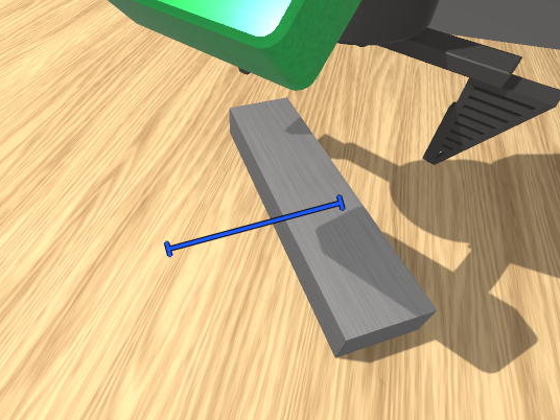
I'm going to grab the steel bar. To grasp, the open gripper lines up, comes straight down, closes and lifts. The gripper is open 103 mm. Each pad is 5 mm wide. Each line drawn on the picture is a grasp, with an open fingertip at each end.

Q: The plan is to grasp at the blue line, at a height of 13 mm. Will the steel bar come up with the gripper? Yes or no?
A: No
